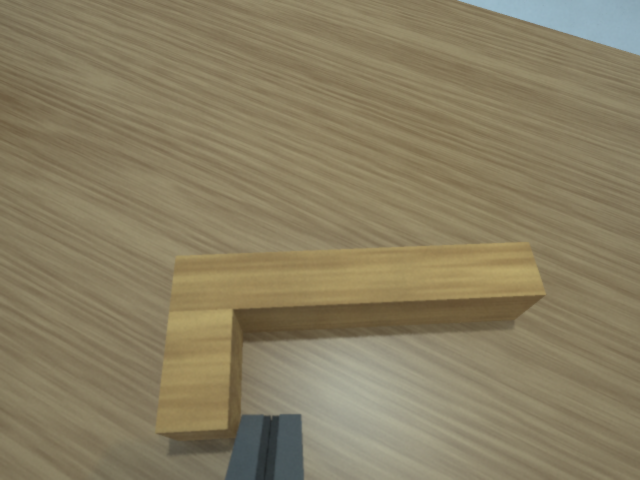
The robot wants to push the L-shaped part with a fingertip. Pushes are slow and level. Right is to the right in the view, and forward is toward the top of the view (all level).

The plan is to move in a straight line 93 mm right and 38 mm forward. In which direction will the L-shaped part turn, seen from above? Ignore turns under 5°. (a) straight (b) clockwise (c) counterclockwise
a
